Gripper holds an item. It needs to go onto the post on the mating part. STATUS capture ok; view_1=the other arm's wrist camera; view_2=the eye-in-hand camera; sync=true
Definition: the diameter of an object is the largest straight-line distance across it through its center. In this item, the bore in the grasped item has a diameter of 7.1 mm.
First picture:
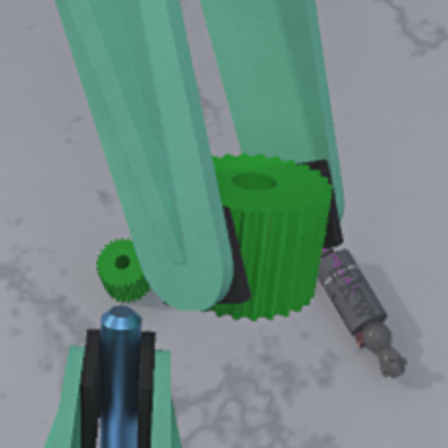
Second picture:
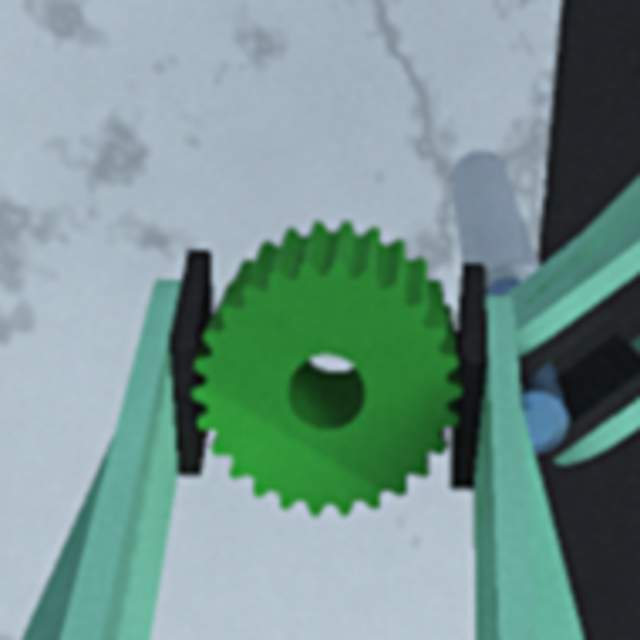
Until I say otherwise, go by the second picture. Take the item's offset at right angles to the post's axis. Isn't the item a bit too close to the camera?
Yes
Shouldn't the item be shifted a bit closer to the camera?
No
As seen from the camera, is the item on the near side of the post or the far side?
near
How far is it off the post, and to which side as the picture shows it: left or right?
20 mm to the left
